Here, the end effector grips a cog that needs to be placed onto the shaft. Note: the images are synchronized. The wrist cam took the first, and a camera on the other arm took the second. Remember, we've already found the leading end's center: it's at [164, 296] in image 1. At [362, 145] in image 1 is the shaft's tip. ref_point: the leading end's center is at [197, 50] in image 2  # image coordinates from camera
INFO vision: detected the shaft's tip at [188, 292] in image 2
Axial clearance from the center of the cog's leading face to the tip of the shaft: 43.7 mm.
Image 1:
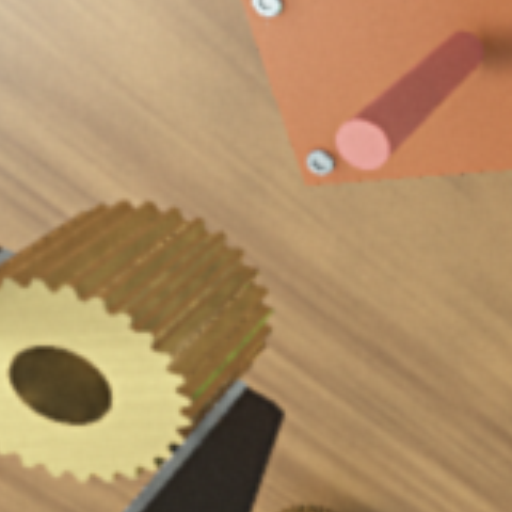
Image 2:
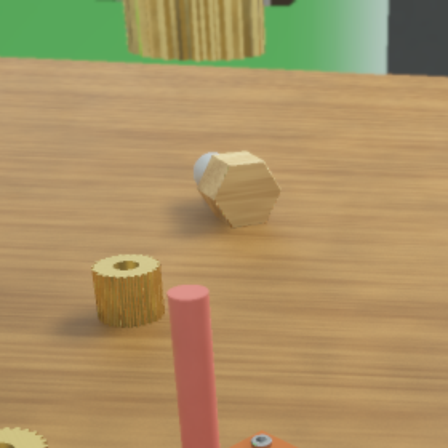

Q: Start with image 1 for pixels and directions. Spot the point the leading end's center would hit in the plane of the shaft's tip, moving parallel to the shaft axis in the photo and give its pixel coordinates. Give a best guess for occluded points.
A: [311, 167]
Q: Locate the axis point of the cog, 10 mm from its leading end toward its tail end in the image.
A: [116, 338]
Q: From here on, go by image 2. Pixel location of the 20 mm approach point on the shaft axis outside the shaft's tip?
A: [179, 191]
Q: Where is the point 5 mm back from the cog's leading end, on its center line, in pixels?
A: [195, 21]
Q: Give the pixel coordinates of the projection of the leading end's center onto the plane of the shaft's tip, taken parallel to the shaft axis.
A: [212, 276]
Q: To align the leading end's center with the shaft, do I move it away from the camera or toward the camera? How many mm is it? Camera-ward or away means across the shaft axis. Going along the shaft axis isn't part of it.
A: toward, 8 mm
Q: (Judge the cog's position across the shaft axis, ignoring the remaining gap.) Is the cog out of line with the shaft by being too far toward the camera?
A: No
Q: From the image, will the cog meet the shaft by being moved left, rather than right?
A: Yes
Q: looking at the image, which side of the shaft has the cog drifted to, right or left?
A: right
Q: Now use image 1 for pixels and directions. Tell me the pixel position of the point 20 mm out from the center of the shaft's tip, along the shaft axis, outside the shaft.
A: [311, 192]
